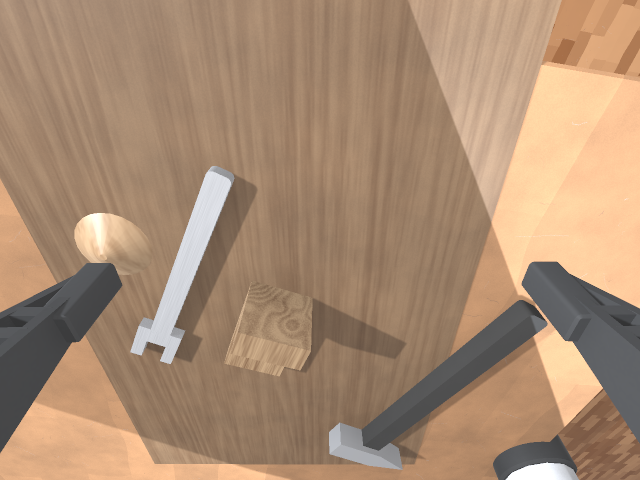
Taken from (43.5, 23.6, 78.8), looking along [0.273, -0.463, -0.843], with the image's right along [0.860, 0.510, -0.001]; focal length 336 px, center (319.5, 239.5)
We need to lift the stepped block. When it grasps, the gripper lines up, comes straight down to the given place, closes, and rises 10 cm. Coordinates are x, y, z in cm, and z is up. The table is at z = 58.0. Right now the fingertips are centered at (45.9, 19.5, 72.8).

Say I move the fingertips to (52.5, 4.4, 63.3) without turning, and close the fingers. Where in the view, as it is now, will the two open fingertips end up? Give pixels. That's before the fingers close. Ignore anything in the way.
(228, 369) and (355, 369)

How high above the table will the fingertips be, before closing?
5.3 cm

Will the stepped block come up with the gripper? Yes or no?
No

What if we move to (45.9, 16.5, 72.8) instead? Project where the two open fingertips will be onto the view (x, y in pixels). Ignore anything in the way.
(93, 348) and (436, 348)

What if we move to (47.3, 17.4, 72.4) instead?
(159, 334) and (492, 334)

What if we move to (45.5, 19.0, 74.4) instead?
(49, 332) and (532, 331)

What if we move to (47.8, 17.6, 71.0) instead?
(196, 304) and (491, 303)
